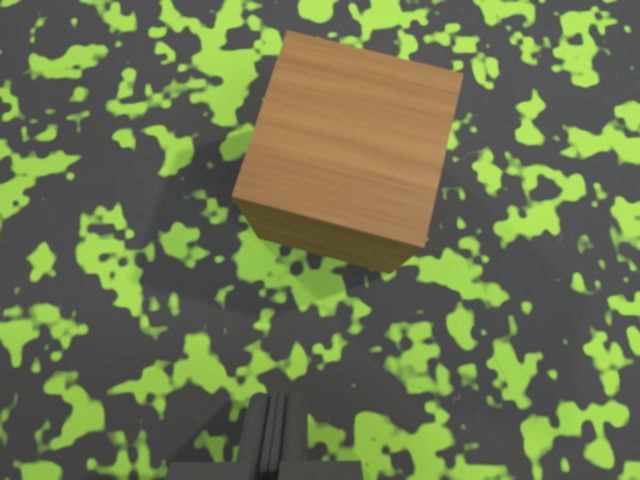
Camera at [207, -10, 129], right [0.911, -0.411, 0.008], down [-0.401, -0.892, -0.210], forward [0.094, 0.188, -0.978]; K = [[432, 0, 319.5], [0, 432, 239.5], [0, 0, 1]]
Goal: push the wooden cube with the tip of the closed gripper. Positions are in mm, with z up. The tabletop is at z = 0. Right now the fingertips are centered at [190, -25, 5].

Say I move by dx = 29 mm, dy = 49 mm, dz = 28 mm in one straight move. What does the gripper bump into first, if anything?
The wooden cube
